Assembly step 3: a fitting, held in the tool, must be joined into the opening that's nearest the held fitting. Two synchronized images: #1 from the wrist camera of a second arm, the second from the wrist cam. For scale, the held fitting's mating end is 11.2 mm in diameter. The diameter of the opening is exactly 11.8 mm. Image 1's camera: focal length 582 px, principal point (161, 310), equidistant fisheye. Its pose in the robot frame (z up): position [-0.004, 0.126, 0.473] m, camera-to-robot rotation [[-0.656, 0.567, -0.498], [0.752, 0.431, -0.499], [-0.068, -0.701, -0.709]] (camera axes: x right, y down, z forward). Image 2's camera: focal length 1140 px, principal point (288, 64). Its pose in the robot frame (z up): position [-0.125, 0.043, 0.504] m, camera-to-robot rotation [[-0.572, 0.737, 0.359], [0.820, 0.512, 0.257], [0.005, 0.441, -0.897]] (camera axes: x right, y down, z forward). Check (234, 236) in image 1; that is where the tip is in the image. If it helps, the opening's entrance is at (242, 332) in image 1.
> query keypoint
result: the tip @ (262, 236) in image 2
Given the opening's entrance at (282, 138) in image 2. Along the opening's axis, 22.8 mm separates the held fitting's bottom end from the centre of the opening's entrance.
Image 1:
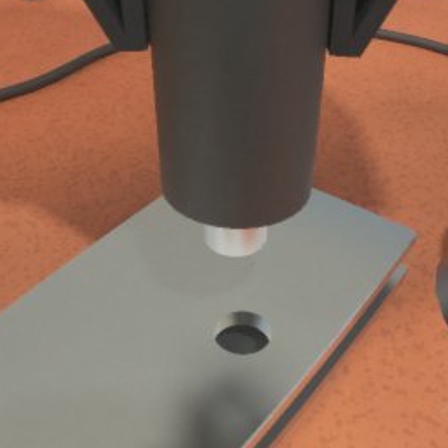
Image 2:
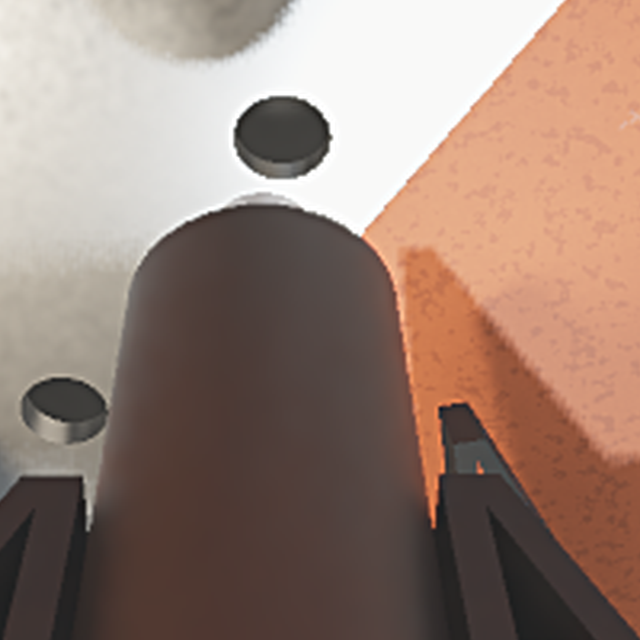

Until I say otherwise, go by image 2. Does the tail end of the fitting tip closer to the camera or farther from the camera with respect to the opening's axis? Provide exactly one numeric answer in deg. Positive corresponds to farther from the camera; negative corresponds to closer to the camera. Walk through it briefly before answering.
Tip at (262, 236)
30 mm back along its center line: (261, 473)
If it were straight, that would be at (257, 463)
The difference has a component of 10.0 px farther from the camera
At about 9.7 px/mm, that's 10.0 / 9.7 = 1.0 mm
Its tail end leans asin(1.0 / 30) = 2° that way, so its tip points closer to the camera
Final answer: 2
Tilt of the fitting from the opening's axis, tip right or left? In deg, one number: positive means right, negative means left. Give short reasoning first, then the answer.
Tip at (262, 236)
30 mm back along its center line: (261, 473)
If it were straight, that would be at (257, 463)
The difference has a component of 4.8 px right
At about 13.09 px/mm, that's 4.8 / 13.09 = 0.4 mm
Its tail end leans asin(0.4 / 30) = 1° that way, so its tip points left
Final answer: -1
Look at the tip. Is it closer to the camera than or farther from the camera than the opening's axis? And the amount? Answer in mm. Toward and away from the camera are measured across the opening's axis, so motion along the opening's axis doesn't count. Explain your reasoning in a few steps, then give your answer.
Image 2: tip at (262, 236), opening at (282, 138)
Image 1: tip at (234, 236), opening at (242, 332)
Let g be the gap along the axis, d the offset away from image 2's camera, and s the offset to the right in image 2
s ≈ -2.0 mm
In image 2 it looks 9.7 mm out along the axis: 0.5 g + 0.87 d + 0.01 s = 9.7
In image 1 it looks 16.7 mm out along the axis: 0.67 g - 0.74 d = 16.7
Solving: g = 22.8 mm, d = -1.9 mm
Final answer: closer, 1.9 mm
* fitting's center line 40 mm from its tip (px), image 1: (238, 16)
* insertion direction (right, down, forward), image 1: [0.07, 0.70, 0.71]
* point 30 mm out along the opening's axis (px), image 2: (282, 296)
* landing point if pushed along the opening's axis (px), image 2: (265, 124)
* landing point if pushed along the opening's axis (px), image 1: (232, 325)
